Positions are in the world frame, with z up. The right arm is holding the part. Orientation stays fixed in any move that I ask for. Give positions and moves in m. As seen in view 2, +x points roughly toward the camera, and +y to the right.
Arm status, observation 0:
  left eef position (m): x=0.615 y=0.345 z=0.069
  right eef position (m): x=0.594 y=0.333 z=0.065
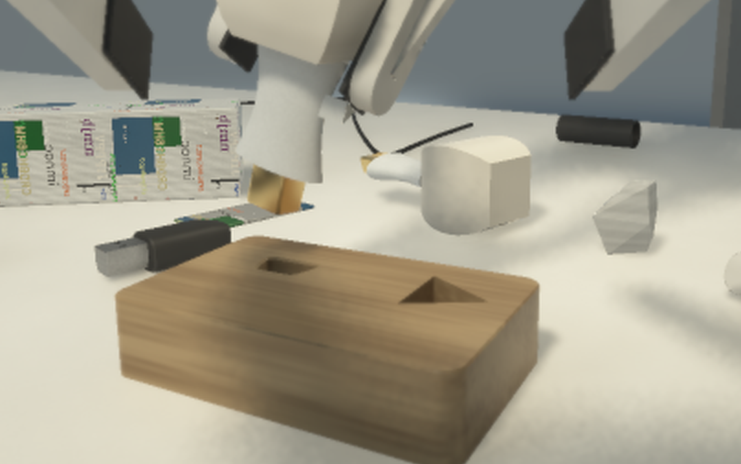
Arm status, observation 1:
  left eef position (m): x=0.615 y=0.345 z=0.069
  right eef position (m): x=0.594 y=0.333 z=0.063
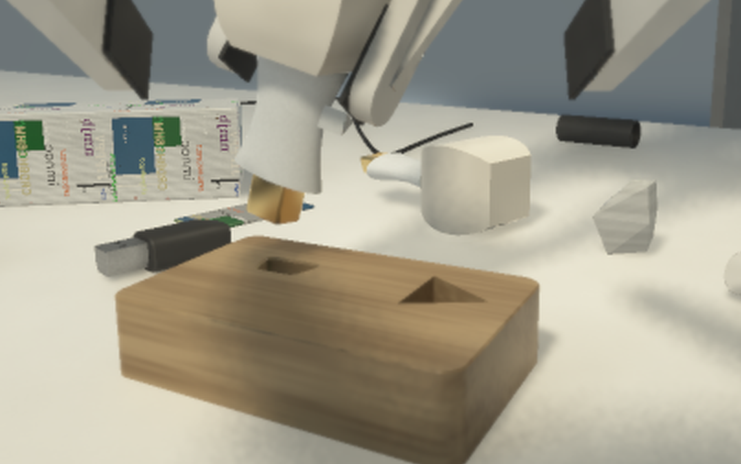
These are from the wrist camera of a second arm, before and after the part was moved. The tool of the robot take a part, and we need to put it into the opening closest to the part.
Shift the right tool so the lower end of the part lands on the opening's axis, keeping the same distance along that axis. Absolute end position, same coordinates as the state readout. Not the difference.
x=0.600 y=0.336 z=0.063
